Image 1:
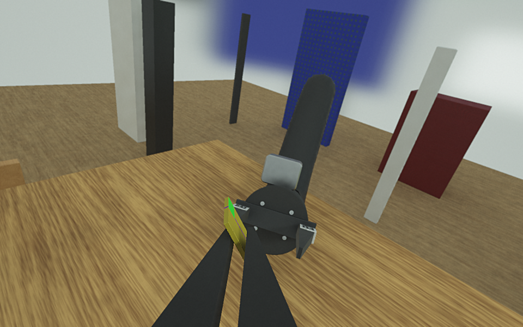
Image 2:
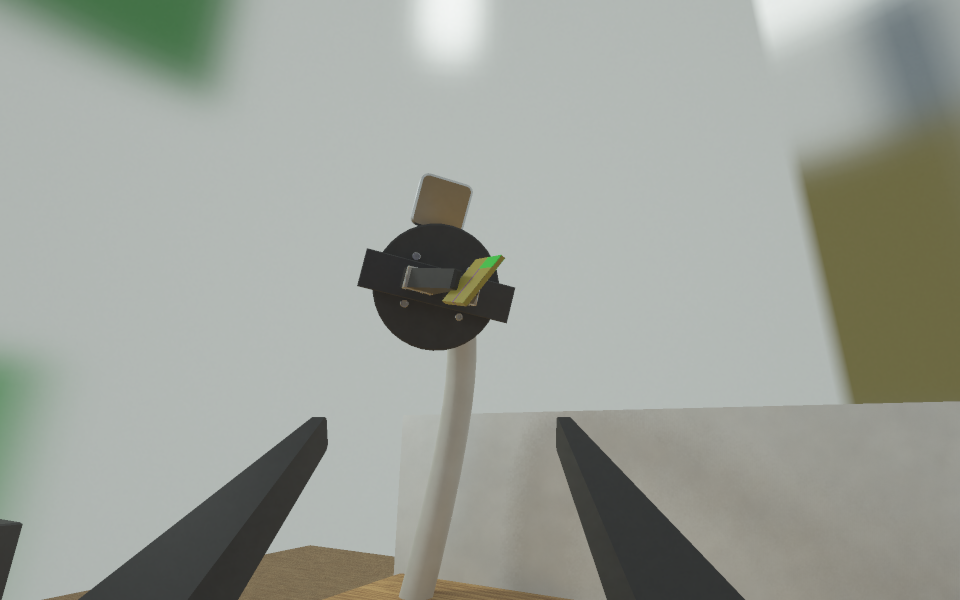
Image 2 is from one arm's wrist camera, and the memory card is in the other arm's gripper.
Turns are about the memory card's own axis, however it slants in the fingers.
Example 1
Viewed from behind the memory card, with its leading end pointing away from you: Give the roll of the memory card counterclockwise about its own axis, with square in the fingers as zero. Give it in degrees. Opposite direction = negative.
26
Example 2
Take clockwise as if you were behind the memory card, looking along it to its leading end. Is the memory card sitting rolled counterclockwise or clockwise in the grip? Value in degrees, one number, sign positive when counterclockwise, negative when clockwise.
26
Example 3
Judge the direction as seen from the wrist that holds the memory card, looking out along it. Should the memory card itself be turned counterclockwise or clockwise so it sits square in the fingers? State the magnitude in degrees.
26 deg clockwise
